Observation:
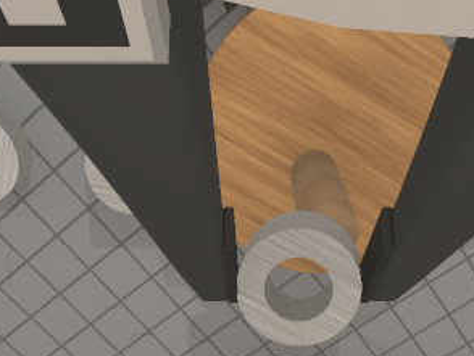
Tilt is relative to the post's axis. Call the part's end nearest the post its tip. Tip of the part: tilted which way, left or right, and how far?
4.6° to the right

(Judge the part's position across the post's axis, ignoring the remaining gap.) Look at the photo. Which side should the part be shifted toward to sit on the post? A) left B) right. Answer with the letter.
B

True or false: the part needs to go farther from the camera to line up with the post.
False

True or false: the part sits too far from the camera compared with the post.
True

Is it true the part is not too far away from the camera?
No
